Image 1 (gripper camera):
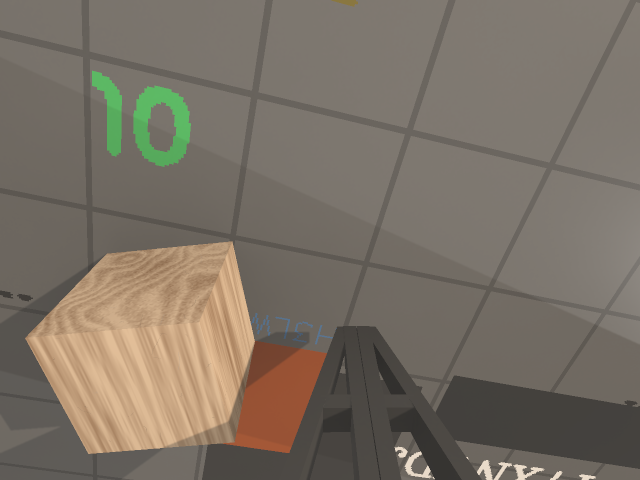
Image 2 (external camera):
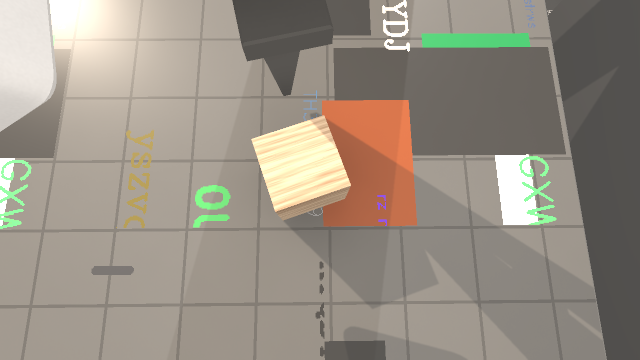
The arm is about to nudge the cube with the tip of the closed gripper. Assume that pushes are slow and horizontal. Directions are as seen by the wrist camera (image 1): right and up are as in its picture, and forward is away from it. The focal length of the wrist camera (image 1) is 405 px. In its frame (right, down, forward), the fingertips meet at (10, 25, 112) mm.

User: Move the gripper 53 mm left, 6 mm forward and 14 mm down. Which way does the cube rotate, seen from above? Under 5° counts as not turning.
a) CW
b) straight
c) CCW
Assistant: a

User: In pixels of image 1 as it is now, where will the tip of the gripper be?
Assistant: (171, 374)
